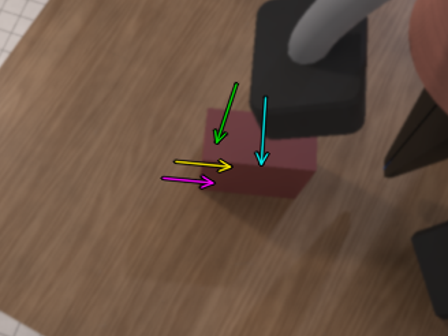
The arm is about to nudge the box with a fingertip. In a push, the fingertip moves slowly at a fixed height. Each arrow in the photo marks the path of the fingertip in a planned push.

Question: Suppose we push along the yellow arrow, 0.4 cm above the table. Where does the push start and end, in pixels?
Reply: From [175, 161] to [230, 166]

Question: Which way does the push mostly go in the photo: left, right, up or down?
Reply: right

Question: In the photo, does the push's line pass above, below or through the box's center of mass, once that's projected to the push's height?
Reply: Through it

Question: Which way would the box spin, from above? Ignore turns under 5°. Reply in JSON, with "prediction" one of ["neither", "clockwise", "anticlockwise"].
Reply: {"prediction": "neither"}
